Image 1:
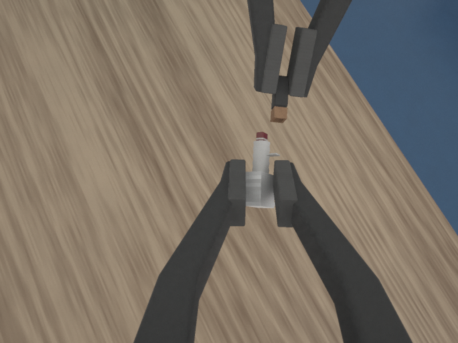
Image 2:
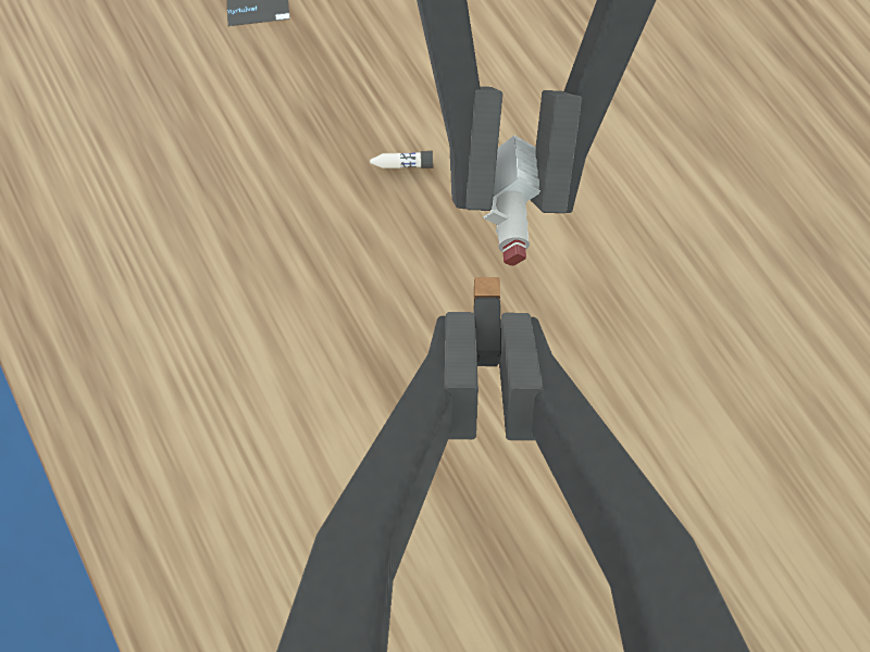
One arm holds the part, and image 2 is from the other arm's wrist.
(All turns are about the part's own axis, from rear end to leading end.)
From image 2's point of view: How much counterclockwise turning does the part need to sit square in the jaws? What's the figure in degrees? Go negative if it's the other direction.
31
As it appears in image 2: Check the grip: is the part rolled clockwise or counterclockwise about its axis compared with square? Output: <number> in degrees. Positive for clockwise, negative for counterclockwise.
31
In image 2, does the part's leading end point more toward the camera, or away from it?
toward
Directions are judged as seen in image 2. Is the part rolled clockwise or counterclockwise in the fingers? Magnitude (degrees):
31 degrees clockwise
